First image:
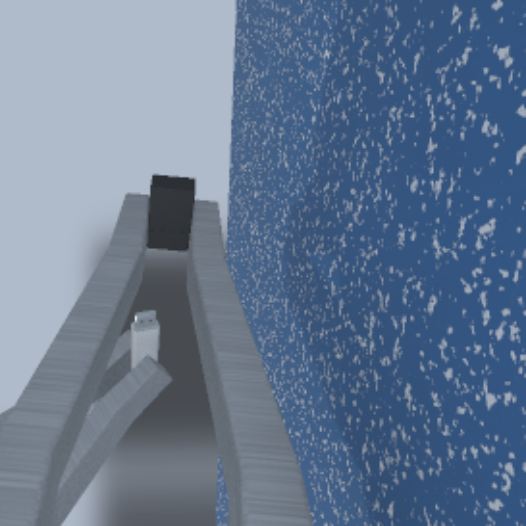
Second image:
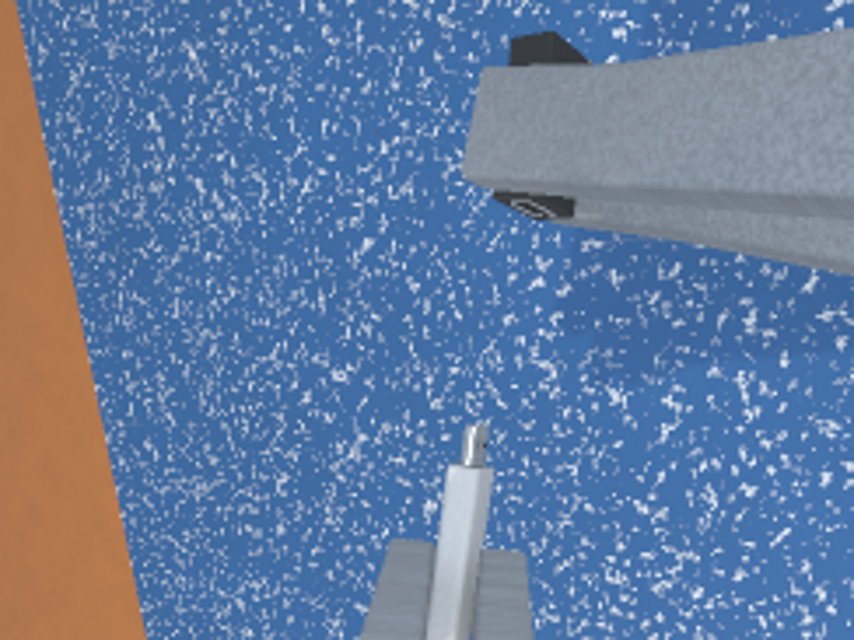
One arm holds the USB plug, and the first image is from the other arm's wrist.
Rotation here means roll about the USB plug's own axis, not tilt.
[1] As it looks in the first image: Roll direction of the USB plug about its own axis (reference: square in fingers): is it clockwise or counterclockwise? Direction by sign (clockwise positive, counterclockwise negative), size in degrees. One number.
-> 17
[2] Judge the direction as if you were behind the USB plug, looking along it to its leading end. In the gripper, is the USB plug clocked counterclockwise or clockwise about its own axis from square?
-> Counterclockwise
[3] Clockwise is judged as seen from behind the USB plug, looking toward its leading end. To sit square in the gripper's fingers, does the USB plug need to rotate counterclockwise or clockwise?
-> Clockwise
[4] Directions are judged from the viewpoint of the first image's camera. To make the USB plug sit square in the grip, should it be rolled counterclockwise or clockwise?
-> Counterclockwise
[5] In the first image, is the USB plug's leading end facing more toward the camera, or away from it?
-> Toward
